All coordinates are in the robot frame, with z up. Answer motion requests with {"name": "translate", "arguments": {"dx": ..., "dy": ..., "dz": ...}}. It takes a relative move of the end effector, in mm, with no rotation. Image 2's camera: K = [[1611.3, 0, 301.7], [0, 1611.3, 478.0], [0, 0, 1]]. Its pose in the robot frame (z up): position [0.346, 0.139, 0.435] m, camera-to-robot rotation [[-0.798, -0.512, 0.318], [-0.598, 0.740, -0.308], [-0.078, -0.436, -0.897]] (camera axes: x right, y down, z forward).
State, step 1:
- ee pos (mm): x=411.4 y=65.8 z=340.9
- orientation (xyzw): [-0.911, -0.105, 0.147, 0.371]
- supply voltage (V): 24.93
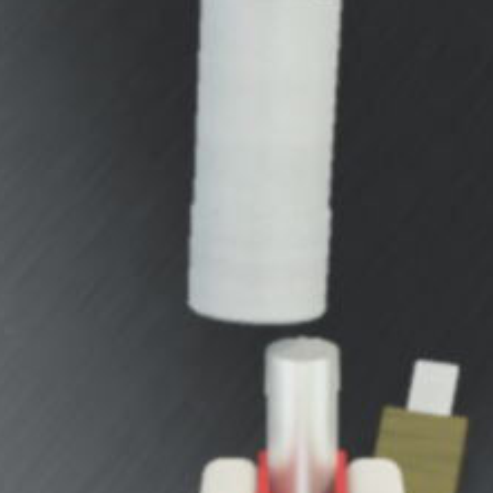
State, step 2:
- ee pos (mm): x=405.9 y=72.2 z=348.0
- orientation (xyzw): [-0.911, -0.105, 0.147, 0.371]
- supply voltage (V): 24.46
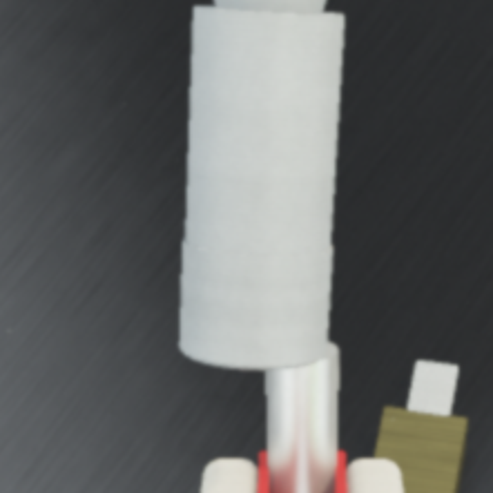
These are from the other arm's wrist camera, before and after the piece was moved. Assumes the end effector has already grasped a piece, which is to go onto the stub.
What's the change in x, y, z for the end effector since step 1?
x=-5.5 y=6.4 z=7.1

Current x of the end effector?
405.9

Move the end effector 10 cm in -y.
{"name": "translate", "arguments": {"dx": 0.0, "dy": -100.0, "dz": 0.0}}
